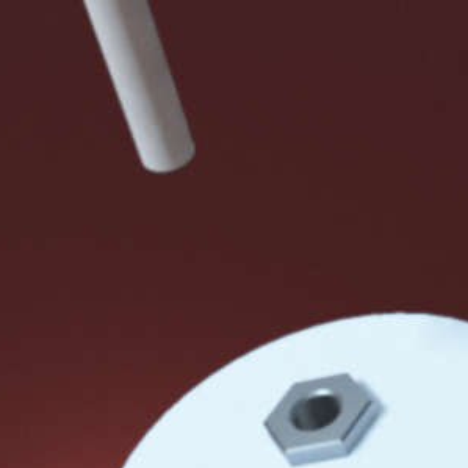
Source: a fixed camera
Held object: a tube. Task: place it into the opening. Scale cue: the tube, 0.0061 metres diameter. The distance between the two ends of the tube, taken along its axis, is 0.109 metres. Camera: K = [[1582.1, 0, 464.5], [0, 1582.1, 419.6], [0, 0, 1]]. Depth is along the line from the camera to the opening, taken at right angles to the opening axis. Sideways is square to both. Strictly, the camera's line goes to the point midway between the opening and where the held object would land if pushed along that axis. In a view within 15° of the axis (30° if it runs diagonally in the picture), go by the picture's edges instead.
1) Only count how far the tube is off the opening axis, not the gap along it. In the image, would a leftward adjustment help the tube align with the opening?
No

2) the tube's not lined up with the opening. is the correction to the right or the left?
to the right

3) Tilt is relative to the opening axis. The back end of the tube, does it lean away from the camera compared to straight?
No

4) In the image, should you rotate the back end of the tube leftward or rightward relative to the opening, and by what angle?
Leftward, 5°

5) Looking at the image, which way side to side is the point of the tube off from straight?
Left

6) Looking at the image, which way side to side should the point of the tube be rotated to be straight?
Right
